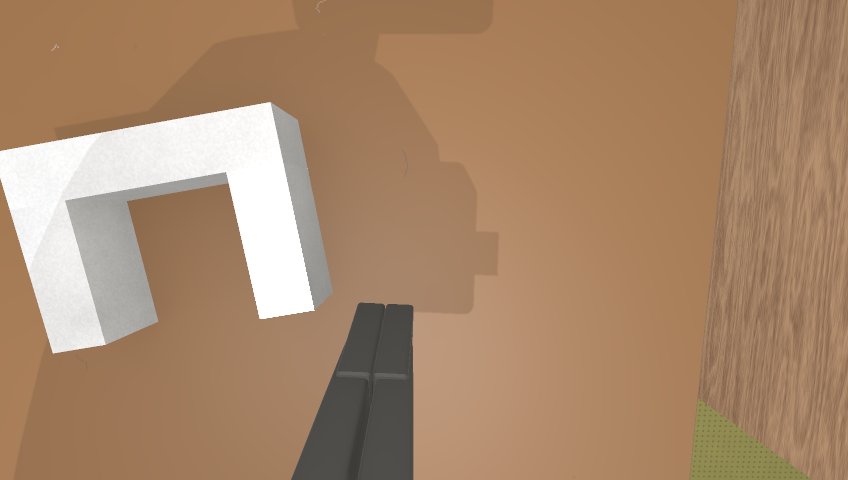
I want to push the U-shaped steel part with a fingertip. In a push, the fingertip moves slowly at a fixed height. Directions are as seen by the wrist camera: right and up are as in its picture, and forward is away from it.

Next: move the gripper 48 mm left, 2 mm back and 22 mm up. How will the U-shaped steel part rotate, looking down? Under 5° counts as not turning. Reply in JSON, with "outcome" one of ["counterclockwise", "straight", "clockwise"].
{"outcome": "clockwise"}

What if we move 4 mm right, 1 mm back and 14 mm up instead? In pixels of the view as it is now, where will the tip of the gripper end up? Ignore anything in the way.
[400, 279]

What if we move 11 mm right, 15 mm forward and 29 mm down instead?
[425, 401]

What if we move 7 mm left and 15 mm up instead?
[361, 274]
